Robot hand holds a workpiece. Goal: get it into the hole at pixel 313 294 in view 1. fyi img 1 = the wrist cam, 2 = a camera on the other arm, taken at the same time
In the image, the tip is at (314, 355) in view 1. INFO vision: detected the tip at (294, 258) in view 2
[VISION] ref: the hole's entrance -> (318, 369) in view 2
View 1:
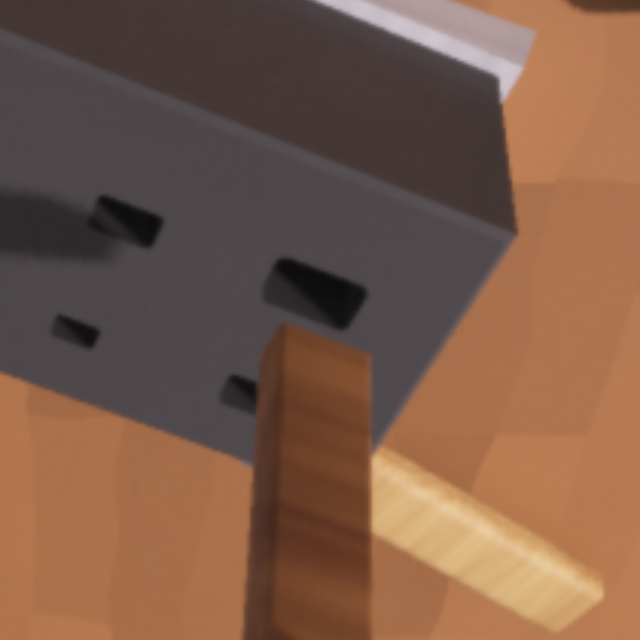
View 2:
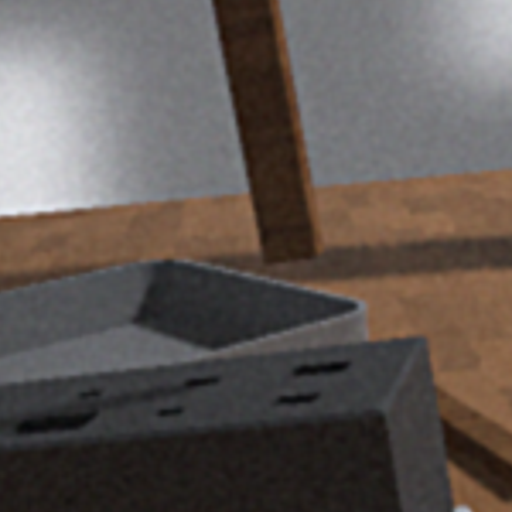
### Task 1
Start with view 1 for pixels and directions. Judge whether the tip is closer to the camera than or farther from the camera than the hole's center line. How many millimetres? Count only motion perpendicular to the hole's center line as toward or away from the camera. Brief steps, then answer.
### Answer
View 1: tip at (314, 355), hole at (313, 294)
View 2: tip at (294, 258), hole at (318, 369)
Let g be the gap along the axis, d the offset away from view 1's camera, and s the offset to the right in view 1
s ≈ 0.4 mm
In view 1 it looks 7.9 mm out along the axis: 0.57 g + 0.82 d = 7.9
In view 2 it looks 25.5 mm out along the axis: 0.96 g - 0.27 d + 0.04 s = 25.5
Solving: g = 24.5 mm, d = -7.4 mm
So: closer, 7.4 mm

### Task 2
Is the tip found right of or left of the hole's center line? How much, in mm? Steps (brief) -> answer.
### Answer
Tip at (314, 355), hole at (313, 294)
Gap along the axis ≈ 24.5 mm
Pushed straight in, it lands at (317, 250)
Its miss has a component of 3.0 px right
Scale that way ≈ 7.13 px/mm
Offset = 3.0 / 7.13 = 0.4 mm
So: right, 0.4 mm
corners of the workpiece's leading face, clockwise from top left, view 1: (283, 322), (366, 354), (345, 387), (263, 356)
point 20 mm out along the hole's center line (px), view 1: (311, 379)
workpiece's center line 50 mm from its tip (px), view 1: (307, 628)
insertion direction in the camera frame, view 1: [0.10, -0.69, 0.72]
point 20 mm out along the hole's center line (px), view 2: (302, 283)
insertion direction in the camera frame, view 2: [0.20, 0.94, 0.29]
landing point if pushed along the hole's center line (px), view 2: (314, 361)
